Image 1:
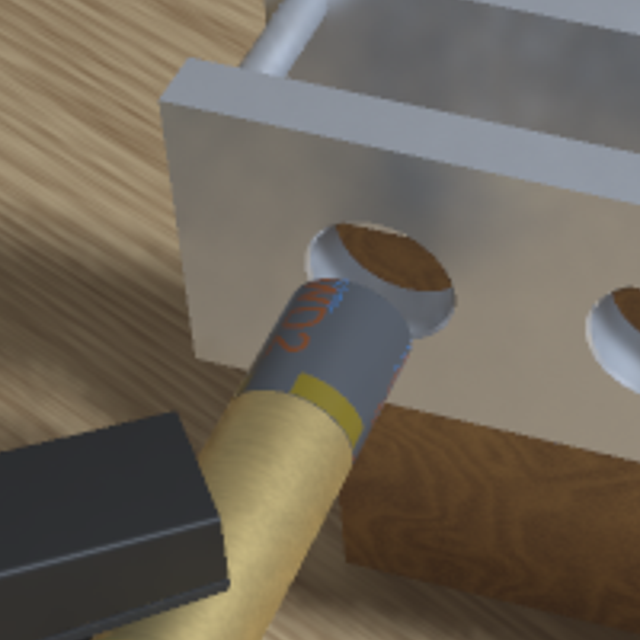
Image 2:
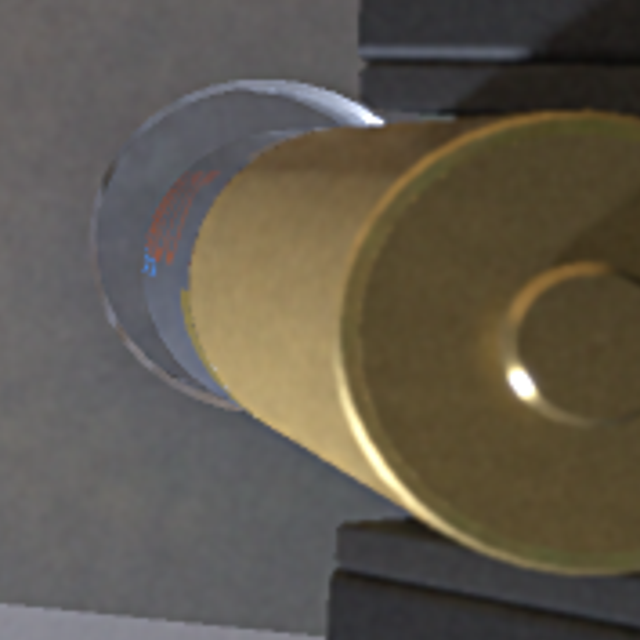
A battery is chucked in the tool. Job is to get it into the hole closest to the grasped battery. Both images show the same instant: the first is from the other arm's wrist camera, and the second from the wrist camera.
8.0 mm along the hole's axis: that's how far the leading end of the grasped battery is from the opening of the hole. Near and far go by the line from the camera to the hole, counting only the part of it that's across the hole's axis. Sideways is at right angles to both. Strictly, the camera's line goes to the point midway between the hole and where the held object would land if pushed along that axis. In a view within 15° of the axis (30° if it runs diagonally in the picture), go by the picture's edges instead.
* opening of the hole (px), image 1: [380, 281]
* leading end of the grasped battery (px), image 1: [351, 324]
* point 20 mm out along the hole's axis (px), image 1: [309, 410]
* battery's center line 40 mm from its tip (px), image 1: [194, 609]
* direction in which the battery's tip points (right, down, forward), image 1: [0.24, -0.61, 0.75]
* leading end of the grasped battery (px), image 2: [291, 272]
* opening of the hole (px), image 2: [263, 246]
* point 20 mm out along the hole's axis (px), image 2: [337, 261]
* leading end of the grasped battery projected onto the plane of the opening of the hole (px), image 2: [264, 265]
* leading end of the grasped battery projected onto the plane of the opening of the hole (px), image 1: [378, 275]
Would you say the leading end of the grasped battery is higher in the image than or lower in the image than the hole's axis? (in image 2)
lower
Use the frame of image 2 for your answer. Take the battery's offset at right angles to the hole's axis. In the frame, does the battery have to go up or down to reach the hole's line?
It has to go up in the frame.
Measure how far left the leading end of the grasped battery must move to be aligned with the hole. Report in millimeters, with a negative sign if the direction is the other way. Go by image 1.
-0.5
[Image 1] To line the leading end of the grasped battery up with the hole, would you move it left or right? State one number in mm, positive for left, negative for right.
-0.5
